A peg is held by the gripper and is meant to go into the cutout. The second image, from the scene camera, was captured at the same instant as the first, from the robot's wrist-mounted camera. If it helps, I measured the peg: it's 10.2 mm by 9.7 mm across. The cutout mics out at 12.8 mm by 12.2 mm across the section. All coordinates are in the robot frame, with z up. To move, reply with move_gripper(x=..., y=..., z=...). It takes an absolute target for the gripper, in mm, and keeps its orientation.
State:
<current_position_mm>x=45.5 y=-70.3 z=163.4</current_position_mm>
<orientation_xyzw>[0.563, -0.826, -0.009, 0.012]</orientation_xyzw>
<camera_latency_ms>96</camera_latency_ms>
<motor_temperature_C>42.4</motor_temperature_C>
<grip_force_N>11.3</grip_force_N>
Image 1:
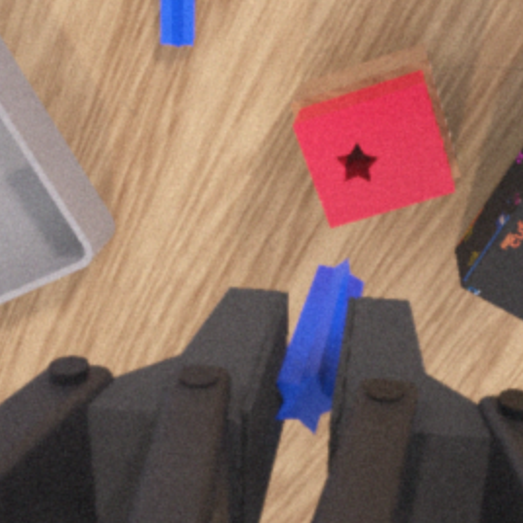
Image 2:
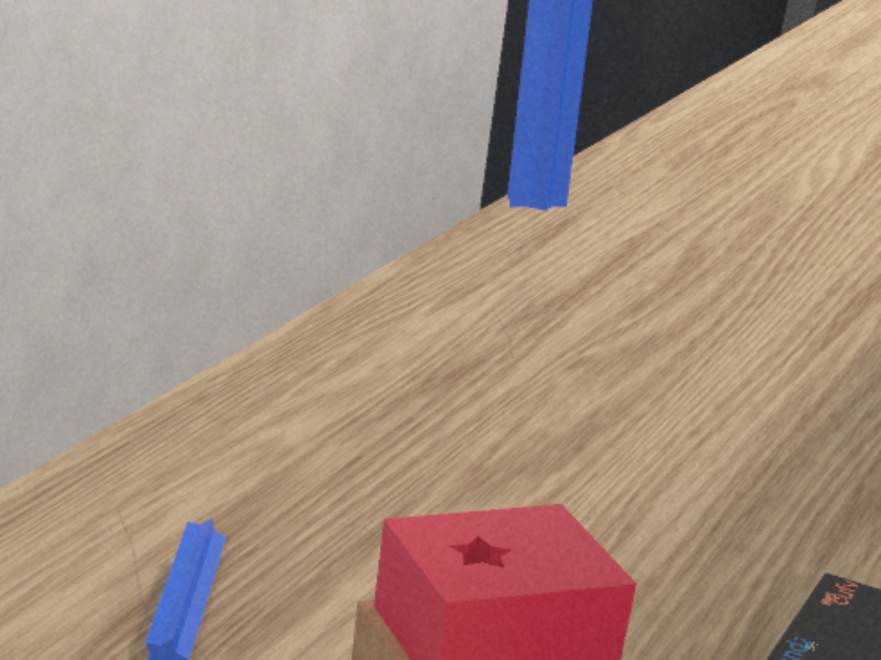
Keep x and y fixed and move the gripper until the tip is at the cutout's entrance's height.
move_gripper(x=45.5, y=-70.3, z=94.5)
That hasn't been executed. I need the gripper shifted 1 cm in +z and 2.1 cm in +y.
move_gripper(x=45.5, y=-49.3, z=173.4)
